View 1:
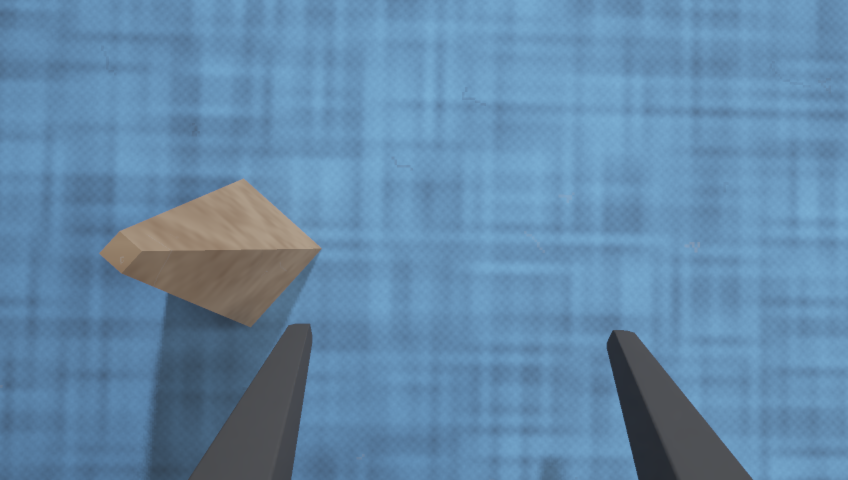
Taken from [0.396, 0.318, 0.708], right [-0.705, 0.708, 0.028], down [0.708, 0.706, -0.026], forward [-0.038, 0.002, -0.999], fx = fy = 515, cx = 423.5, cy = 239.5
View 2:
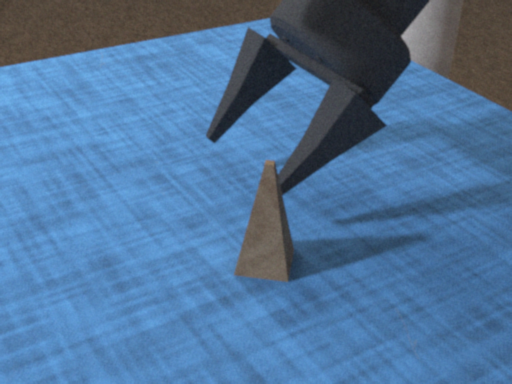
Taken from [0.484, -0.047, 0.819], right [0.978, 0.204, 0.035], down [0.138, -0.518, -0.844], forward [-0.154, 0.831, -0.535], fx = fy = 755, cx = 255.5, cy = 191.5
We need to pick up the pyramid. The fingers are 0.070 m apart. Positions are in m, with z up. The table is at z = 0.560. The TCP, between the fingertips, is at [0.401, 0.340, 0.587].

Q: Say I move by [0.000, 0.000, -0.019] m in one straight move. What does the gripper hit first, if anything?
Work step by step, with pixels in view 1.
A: Path of the gripper's tip: [461, 333] to [454, 323]
Height above the table: 0.027 m to 0.008 m
Nothing is in the way.
Answer: Nothing
